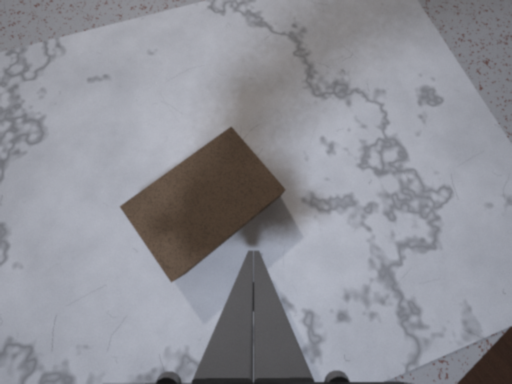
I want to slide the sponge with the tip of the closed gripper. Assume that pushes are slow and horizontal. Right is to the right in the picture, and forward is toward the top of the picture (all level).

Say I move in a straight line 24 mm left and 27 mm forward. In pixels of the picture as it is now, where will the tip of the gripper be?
(221, 216)

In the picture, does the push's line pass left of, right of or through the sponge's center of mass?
Through it

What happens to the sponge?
It slides along with almost no turn.

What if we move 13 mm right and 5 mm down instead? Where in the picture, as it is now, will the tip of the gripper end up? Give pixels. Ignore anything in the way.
(272, 255)
